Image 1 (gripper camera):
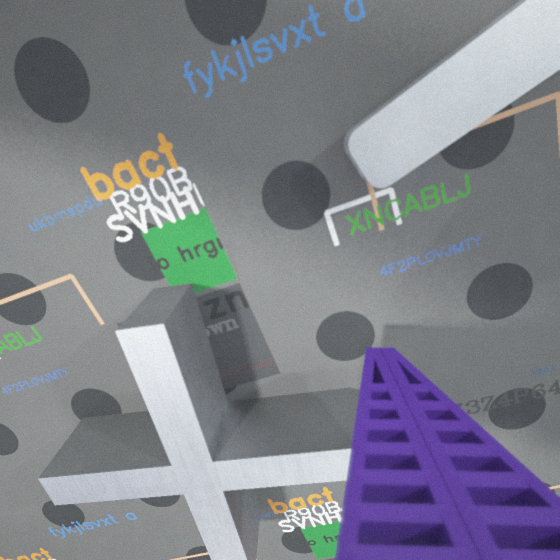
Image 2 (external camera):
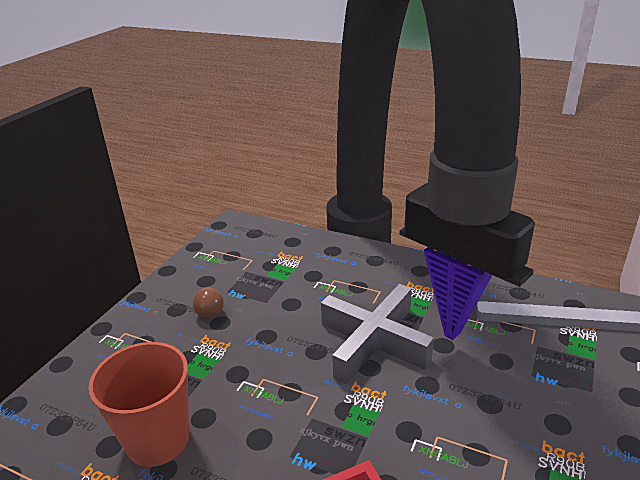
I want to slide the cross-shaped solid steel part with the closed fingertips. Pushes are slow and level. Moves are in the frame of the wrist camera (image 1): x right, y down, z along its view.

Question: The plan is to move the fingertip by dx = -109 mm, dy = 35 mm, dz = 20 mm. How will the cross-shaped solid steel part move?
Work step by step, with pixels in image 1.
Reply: The push goes from [378, 364] to [86, 442].
In image 1, it goes mostly left.
The center of mass is at [207, 444]. Projected to the push's height, it's at [204, 452].
The push's line passes above the center of mass.
Pushing left, above the center of mass, turns it counterclockwise.
Answer: It slides, and turns counterclockwise by about 45° (seen from above).
